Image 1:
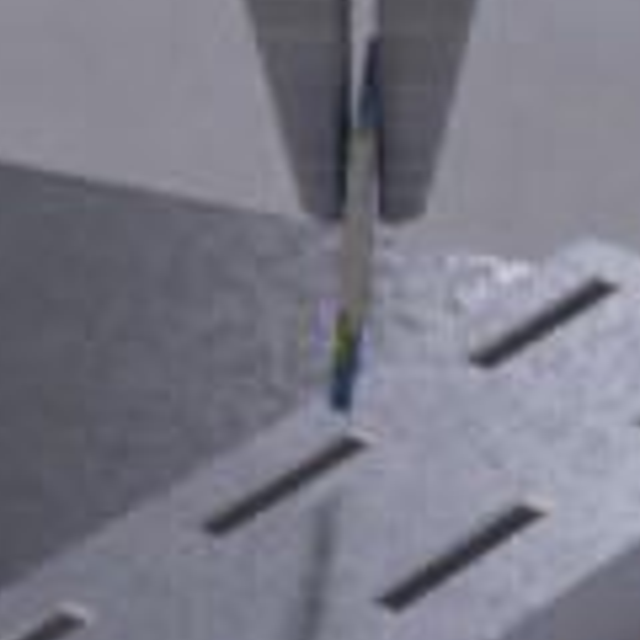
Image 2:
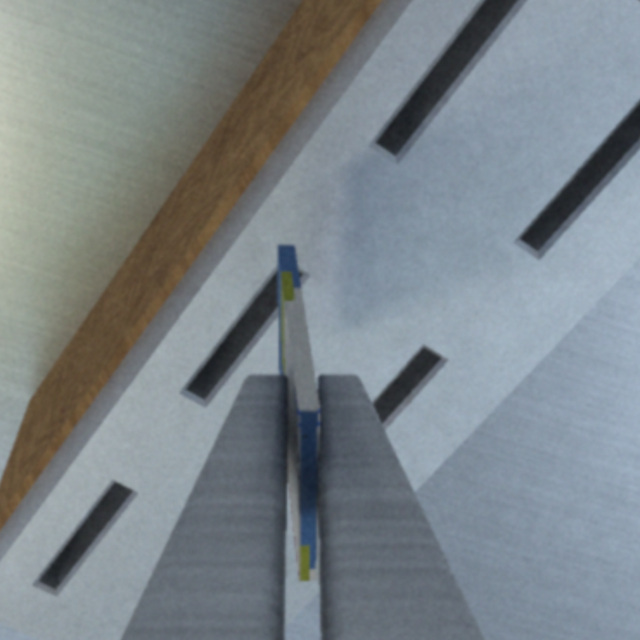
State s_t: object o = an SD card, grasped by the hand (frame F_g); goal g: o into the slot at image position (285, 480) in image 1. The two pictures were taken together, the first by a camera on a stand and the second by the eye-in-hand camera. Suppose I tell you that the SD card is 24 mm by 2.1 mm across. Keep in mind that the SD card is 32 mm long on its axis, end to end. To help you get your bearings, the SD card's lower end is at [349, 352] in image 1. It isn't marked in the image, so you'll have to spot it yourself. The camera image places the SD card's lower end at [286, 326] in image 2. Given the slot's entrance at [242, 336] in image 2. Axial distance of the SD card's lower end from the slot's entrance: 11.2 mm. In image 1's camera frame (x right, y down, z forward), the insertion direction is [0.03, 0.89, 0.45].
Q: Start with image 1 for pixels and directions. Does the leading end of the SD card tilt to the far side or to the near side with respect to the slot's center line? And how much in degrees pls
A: 3.5° to the far side
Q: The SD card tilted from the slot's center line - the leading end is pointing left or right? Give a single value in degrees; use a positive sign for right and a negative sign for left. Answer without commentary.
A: -4.5
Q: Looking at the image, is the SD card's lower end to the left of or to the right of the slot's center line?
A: Right
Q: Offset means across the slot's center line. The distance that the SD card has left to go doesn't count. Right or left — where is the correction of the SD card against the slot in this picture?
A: Left
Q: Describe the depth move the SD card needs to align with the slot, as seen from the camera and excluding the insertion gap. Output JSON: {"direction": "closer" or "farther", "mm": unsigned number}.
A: {"direction": "closer", "mm": 8}
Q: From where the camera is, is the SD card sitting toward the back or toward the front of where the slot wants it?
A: back
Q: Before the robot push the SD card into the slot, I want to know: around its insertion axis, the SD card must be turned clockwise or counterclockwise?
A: Clockwise
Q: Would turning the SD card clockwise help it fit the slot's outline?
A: Yes.
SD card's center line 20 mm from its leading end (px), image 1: [361, 190]
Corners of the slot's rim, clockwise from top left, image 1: [196, 523], [348, 430], [371, 439], [220, 533]
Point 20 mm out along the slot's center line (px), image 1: [281, 315]
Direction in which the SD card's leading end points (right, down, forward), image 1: [-0.05, 0.86, 0.51]
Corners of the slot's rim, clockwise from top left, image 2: [283, 264], [303, 276], [204, 402], [185, 392]
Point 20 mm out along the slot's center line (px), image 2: [234, 421]
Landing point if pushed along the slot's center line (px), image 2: [287, 283]
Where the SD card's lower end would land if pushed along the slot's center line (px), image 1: [351, 443]
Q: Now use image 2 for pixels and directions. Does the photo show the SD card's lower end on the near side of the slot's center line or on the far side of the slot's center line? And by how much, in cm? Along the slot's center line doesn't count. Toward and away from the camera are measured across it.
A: 0.9 cm to the near side
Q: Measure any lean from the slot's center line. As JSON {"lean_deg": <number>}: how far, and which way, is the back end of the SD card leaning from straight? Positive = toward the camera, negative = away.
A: {"lean_deg": -2.7}
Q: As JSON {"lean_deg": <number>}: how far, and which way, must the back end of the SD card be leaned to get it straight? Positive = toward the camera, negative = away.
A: {"lean_deg": 2.7}
